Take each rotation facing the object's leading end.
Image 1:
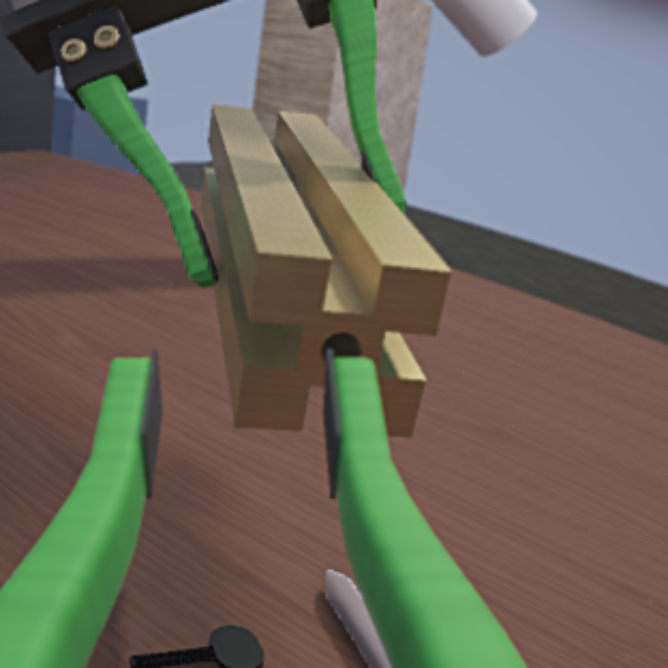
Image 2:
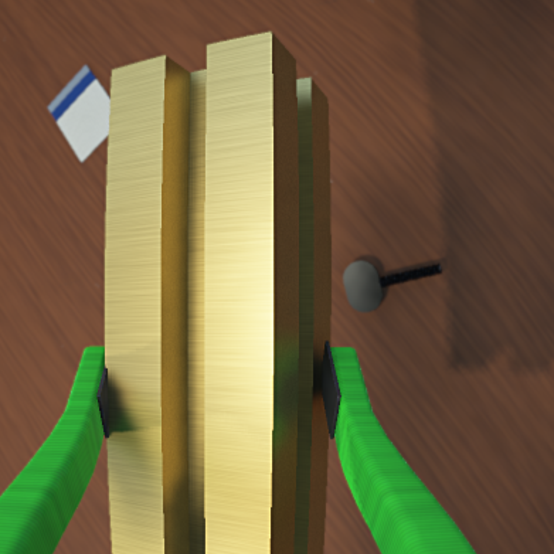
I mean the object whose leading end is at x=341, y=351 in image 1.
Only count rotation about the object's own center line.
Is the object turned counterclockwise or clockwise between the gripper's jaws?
Clockwise
